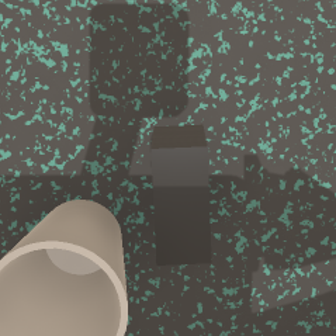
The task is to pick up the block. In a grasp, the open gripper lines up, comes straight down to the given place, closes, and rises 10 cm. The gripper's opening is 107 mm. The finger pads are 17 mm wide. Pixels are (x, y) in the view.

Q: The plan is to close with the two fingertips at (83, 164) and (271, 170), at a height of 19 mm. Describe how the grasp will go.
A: It's held firmly, and lifts cleanly.
